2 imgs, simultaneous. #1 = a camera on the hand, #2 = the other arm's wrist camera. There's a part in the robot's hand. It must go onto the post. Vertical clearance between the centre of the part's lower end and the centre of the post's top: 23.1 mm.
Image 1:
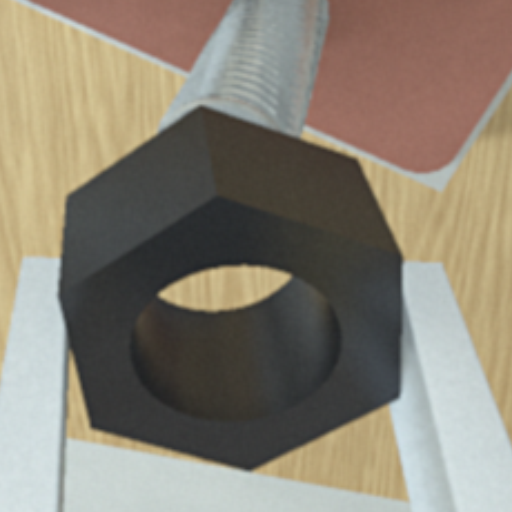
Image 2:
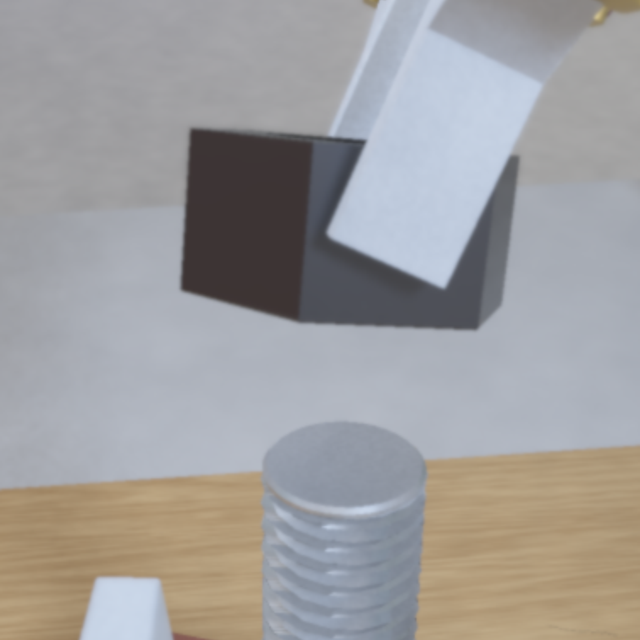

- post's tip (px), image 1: (219, 165)
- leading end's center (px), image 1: (216, 242)
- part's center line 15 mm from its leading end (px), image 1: (229, 317)
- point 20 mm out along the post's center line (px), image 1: (194, 226)
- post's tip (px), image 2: (344, 462)
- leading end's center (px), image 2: (346, 299)
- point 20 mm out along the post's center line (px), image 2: (348, 333)
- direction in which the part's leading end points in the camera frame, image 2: [-0.09, 0.97, 0.24]
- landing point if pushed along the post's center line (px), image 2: (342, 447)
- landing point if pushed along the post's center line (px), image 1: (242, 169)
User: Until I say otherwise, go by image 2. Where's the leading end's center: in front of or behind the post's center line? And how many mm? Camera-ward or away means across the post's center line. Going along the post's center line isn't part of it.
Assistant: 4 mm behind
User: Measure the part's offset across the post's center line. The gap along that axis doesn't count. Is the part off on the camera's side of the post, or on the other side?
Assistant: the other side
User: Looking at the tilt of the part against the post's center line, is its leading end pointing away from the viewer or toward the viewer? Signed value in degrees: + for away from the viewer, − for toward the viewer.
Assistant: -17
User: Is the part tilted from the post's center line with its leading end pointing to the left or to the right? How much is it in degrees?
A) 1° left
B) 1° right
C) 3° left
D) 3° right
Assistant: C
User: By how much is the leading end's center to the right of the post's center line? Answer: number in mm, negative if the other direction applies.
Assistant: 0
